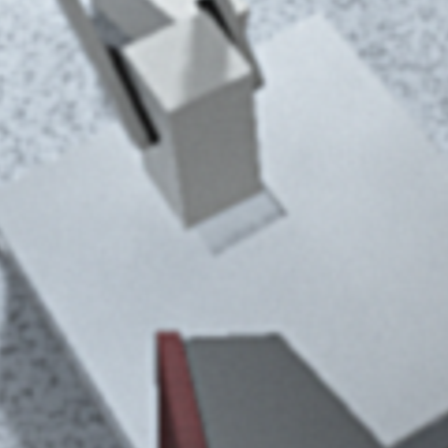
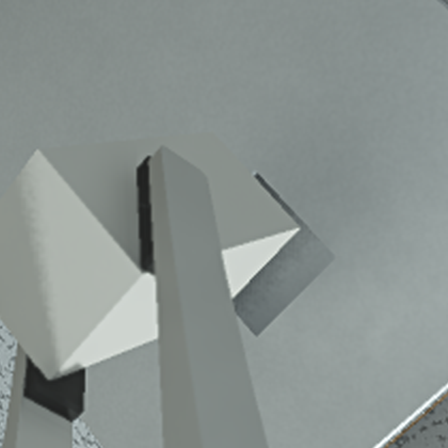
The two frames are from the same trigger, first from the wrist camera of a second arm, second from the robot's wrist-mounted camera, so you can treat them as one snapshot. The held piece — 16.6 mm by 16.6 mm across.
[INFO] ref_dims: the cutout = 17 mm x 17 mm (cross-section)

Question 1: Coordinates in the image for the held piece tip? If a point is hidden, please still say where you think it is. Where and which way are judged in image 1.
(202, 181)
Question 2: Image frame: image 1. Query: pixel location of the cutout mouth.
(228, 205)
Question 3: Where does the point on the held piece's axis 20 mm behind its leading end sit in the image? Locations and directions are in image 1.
(194, 116)
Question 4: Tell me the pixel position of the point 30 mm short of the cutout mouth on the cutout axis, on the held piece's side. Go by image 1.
(212, 118)
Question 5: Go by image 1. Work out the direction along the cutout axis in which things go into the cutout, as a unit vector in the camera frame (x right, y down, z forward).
[0.15, 0.56, 0.81]
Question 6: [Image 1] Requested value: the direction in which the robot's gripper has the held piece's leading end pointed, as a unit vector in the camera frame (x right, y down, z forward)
[0.11, 0.60, 0.79]
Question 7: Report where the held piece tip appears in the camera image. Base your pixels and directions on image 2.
(214, 224)
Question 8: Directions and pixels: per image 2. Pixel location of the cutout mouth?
(255, 254)
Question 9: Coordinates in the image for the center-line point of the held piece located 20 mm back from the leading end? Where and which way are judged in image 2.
(130, 245)
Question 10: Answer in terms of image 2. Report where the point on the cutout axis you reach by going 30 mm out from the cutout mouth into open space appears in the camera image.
(148, 277)
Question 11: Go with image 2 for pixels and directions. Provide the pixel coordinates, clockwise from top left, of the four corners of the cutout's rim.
(254, 169), (336, 256), (256, 337), (181, 251)
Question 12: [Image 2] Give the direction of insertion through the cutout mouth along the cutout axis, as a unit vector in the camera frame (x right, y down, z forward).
[0.54, -0.09, 0.84]
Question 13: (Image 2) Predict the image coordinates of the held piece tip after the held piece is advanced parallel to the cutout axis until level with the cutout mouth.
(268, 216)
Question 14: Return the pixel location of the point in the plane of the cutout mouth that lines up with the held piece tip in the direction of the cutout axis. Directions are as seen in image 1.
(212, 226)
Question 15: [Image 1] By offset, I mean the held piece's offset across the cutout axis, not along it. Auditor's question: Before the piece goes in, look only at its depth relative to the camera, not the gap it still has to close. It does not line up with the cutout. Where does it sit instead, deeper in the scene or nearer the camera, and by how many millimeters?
Nearer the camera, 4.2 mm
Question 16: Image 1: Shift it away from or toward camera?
Away
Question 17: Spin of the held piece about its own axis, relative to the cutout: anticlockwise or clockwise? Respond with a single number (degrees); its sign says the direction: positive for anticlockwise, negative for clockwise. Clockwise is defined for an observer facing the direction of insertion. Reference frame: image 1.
-1
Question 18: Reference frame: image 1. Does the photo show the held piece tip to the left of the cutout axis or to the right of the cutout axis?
left
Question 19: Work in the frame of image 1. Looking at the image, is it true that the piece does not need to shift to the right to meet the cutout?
No
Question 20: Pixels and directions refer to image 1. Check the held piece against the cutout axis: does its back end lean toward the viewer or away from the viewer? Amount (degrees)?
2° away
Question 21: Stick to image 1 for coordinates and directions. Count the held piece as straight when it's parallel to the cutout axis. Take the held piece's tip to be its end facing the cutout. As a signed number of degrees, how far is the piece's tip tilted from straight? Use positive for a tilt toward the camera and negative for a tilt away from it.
+2°
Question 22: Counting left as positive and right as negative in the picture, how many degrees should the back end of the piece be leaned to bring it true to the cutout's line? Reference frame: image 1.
2°
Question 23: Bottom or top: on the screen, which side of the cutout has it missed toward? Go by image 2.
top
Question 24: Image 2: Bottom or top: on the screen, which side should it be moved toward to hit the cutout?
bottom
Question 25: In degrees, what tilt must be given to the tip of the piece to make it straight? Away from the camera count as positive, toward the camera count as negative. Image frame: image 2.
+2°
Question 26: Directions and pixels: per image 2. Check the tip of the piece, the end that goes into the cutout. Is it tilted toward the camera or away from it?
Toward the camera
